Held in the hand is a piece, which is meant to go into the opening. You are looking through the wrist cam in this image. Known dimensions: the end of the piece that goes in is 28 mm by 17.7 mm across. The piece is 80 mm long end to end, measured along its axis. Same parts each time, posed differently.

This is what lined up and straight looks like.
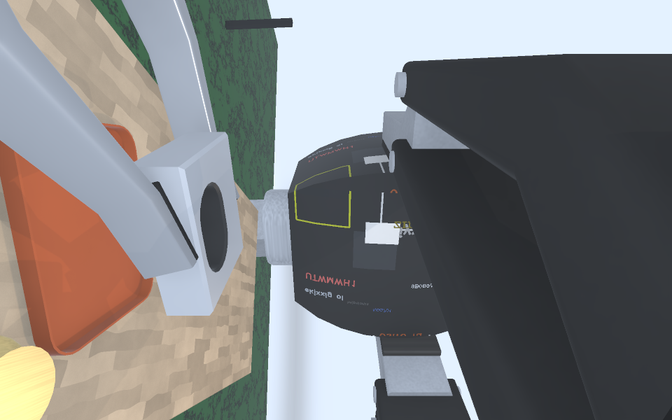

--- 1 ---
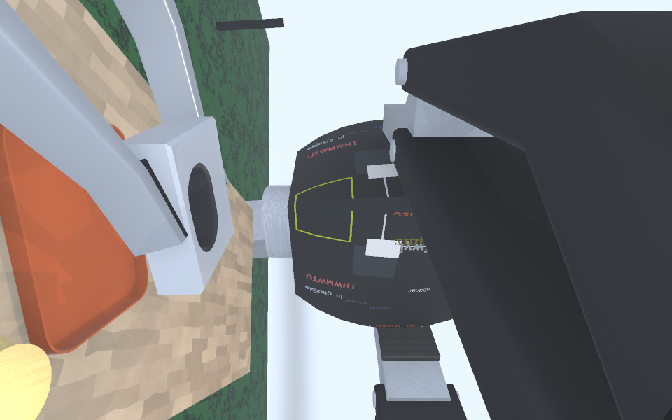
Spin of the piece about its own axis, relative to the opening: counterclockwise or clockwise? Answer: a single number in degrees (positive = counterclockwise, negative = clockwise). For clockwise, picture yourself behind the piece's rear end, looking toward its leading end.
+13
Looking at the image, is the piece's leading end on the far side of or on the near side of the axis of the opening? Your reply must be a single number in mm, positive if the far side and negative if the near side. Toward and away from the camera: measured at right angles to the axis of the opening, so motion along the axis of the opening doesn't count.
-3.8
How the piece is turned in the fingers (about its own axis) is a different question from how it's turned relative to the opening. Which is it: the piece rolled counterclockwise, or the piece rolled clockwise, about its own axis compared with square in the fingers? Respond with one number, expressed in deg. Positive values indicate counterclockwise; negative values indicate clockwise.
+13
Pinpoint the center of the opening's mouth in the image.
(204, 208)
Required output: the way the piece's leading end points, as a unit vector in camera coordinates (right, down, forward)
[-1.00, -0.01, -0.01]

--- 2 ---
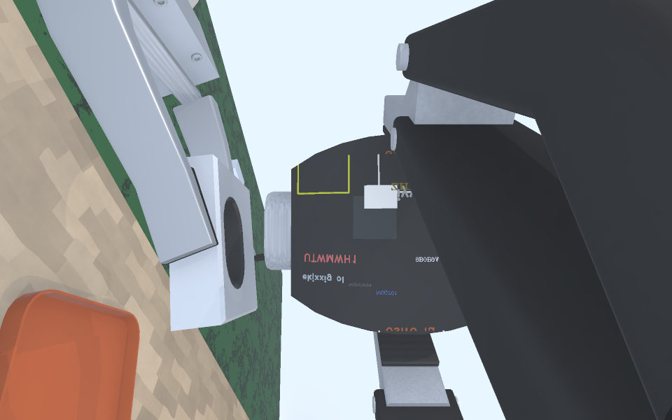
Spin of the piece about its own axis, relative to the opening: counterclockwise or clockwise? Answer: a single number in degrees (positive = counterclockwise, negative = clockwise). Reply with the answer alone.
+10
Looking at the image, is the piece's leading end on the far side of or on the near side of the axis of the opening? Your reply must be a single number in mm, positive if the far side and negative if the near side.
-0.8
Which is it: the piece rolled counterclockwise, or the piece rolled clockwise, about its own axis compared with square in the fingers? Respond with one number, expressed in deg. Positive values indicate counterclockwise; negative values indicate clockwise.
-27
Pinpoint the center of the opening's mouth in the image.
(235, 242)
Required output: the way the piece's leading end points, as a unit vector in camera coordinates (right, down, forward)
[-1.00, 0.00, 0.00]

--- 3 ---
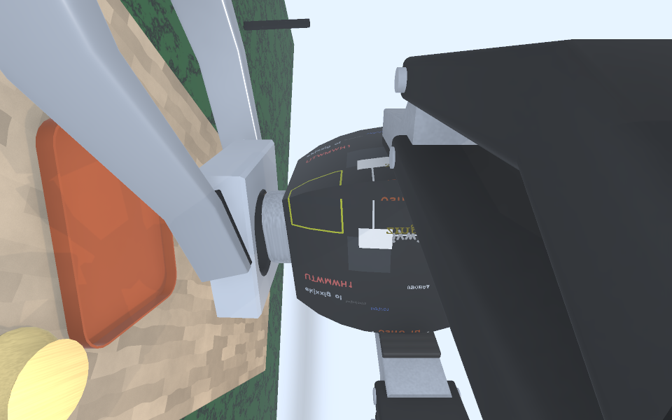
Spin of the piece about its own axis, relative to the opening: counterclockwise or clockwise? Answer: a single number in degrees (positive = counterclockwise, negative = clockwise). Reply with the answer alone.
+5
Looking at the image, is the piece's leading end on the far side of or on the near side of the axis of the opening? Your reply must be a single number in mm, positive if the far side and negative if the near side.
-0.9
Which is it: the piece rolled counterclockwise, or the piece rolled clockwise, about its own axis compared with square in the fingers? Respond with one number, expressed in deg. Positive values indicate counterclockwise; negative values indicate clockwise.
+5
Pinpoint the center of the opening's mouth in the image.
(264, 233)
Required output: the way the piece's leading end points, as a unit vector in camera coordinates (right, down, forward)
[-1.00, 0.02, 0.07]

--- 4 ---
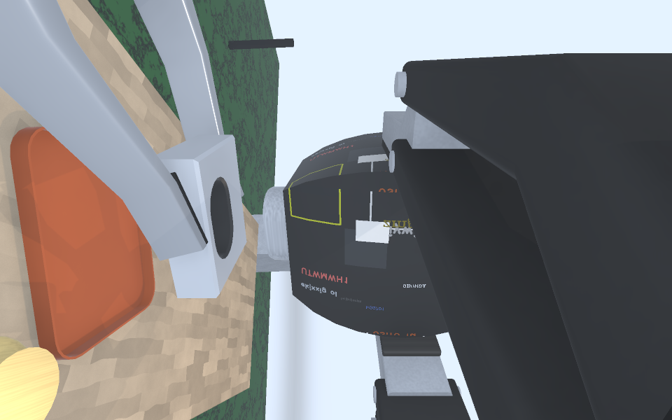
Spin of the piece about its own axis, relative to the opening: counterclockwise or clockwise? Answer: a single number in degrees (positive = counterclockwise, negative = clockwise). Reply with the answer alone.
+3
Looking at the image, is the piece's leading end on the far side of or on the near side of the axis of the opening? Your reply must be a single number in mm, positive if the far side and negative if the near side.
-8.1
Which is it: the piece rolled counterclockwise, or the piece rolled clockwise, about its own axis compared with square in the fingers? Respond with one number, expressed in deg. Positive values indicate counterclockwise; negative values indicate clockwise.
0
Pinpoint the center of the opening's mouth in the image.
(222, 218)
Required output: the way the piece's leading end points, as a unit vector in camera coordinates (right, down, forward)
[-0.99, -0.03, 0.10]

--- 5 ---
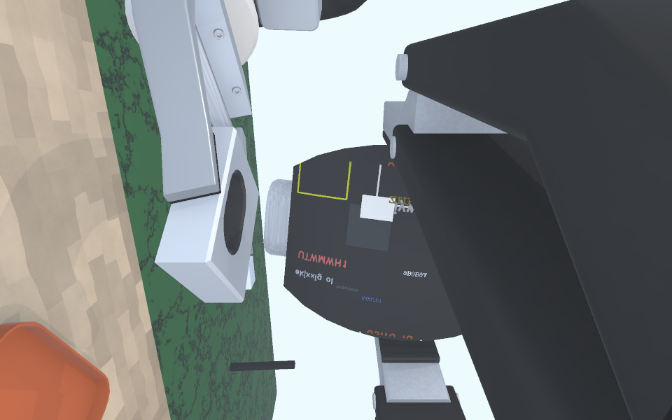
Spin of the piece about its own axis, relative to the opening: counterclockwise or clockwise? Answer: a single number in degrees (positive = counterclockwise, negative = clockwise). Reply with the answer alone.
+39
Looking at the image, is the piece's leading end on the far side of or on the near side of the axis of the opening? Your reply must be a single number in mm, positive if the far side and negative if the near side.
-1.6
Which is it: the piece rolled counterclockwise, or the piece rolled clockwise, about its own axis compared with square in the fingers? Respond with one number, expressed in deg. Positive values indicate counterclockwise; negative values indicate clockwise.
-17
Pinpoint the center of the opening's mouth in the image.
(236, 211)
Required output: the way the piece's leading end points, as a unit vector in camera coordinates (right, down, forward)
[-0.99, -0.11, 0.07]

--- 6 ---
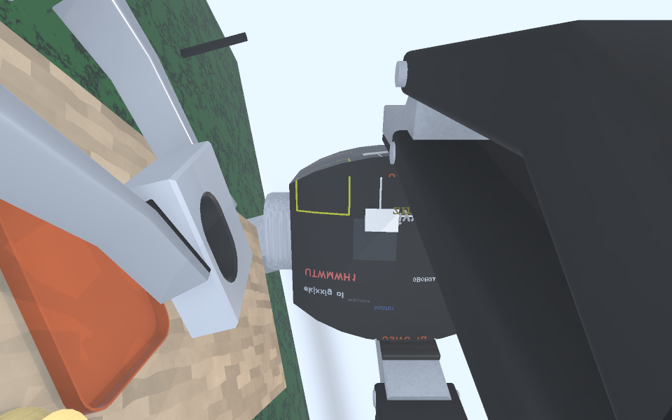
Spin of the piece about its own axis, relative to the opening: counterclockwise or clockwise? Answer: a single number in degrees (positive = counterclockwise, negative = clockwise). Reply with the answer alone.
-11
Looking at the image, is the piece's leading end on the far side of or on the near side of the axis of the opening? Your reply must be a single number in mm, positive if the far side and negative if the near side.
+5.0
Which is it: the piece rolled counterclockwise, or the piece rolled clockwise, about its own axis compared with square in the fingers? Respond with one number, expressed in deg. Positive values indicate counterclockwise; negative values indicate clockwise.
-11
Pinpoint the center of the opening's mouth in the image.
(220, 237)
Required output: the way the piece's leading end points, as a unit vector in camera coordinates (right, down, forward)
[-1.00, 0.00, 0.00]
